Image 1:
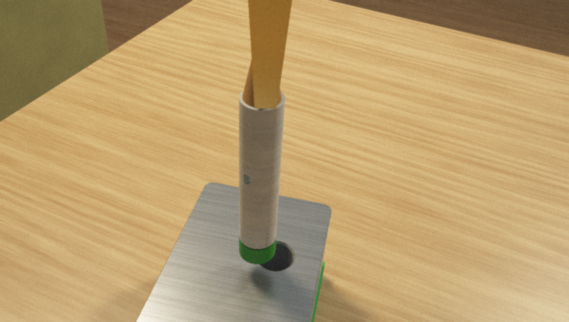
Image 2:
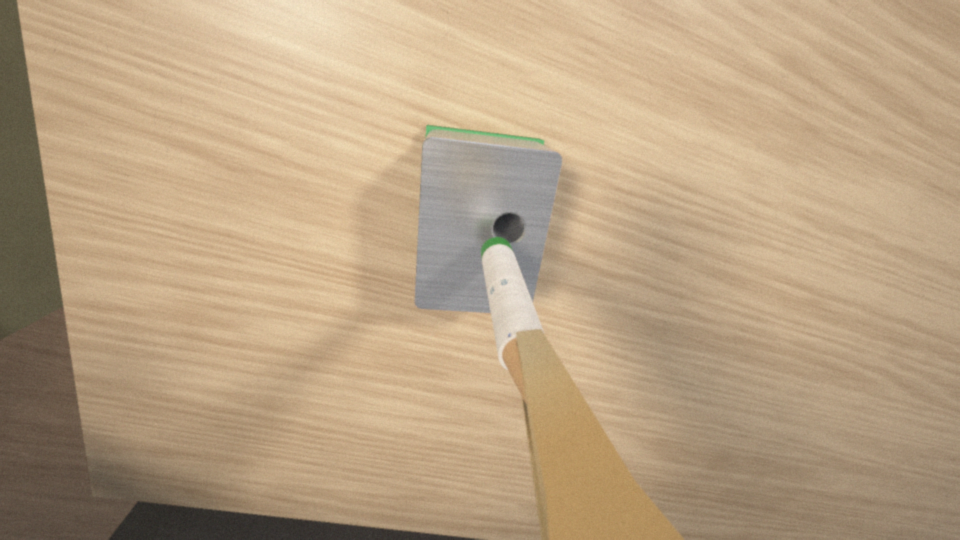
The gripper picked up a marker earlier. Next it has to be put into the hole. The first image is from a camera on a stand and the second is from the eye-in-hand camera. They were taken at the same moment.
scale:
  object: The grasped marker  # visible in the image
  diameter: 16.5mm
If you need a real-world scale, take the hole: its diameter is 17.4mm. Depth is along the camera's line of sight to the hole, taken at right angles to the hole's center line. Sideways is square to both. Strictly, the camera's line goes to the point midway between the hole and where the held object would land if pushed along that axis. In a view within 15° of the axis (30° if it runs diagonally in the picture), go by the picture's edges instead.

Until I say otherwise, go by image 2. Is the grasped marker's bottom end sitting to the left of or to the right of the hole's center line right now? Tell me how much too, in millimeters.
Left, 10.4 mm
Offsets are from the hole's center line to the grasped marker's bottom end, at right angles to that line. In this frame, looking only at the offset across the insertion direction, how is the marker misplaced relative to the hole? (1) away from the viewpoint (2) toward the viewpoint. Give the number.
1
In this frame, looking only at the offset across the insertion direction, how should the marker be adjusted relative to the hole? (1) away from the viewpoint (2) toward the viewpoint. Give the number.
2
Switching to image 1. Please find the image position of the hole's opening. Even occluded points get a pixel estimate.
x=275, y=255
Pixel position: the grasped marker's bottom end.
x=257, y=251
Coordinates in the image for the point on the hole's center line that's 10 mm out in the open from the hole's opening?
x=276, y=241
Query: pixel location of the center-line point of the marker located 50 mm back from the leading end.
x=259, y=168
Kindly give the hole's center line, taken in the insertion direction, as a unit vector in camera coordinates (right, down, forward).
[-0.06, 0.77, 0.63]
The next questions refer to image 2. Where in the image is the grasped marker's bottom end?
x=496, y=251
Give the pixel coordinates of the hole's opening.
x=508, y=228
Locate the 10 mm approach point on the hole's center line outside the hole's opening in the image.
x=511, y=235
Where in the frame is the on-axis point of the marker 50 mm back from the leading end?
x=509, y=299
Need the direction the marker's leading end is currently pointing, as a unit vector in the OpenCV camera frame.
[-0.07, -0.43, 0.90]
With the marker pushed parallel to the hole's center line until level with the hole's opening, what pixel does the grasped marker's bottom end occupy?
x=493, y=243
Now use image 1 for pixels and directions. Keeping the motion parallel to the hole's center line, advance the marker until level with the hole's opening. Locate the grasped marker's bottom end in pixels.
x=256, y=267
